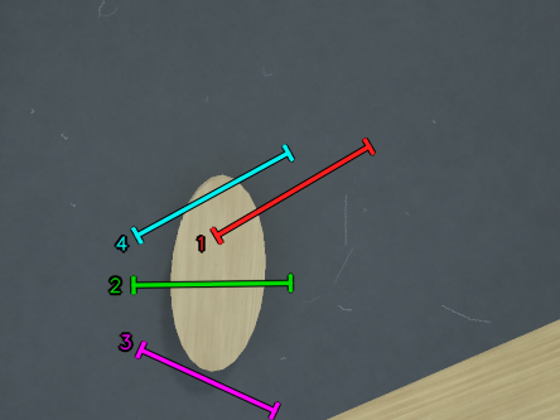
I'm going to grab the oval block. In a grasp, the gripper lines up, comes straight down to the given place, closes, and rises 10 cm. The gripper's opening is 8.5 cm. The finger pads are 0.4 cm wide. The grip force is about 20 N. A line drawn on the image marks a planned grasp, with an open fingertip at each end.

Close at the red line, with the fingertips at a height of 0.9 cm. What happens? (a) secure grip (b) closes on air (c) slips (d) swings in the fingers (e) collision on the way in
e
